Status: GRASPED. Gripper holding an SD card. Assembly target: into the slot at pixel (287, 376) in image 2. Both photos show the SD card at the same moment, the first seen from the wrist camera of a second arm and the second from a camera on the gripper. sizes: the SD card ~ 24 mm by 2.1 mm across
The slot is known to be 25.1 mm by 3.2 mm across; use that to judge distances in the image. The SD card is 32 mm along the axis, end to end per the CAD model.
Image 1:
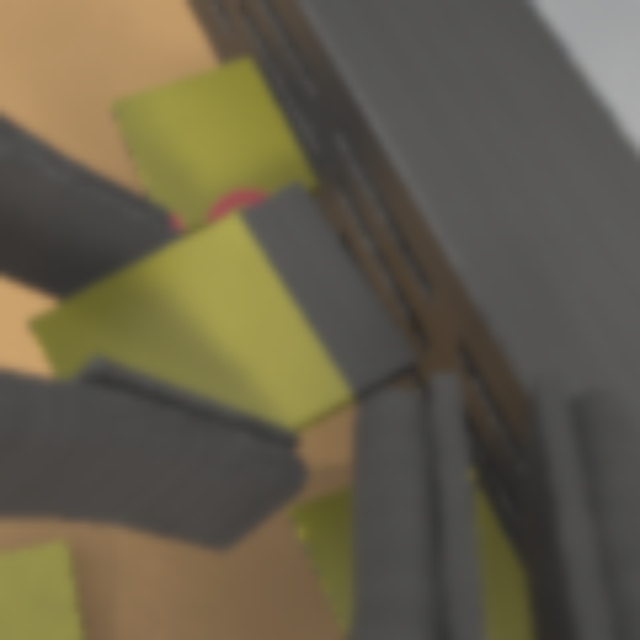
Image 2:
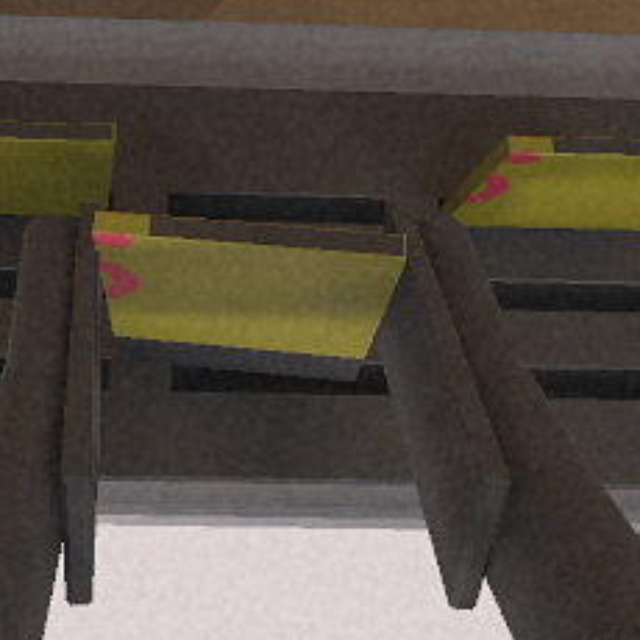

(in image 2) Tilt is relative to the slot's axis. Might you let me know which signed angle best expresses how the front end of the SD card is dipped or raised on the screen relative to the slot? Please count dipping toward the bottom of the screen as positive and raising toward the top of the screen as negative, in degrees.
+5°
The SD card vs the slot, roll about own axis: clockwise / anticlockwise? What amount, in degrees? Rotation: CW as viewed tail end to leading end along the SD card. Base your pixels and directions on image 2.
Clockwise, 6°
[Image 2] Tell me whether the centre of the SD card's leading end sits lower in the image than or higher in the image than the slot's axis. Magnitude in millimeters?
Higher, 0.5 mm
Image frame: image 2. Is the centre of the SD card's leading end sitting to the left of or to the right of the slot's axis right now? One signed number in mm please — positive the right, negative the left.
-6.3
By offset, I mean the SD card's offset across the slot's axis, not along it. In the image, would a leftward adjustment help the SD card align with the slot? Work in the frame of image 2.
No
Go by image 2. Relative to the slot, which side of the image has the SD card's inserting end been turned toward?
Right
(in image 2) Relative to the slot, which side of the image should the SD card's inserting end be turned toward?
Left
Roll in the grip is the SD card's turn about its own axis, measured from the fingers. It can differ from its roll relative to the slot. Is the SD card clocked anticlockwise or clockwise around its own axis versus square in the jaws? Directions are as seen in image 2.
Clockwise
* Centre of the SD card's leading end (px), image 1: [358, 270]
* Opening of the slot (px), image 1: [381, 207]
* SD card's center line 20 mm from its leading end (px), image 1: [183, 363]
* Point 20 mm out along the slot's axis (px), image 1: [200, 269]
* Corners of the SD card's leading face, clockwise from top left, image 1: [300, 179], [420, 358], [420, 367], [301, 190]
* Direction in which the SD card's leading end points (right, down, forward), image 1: [0.87, -0.46, 0.18]
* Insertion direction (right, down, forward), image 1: [0.93, -0.33, 0.19]
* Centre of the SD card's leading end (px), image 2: [235, 360]
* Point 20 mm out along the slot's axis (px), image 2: [329, 330]
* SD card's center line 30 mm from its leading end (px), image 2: [246, 244]
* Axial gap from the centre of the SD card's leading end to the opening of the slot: 5.3 mm
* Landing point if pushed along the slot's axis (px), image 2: [228, 371]
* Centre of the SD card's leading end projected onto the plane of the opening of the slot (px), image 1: [406, 254]
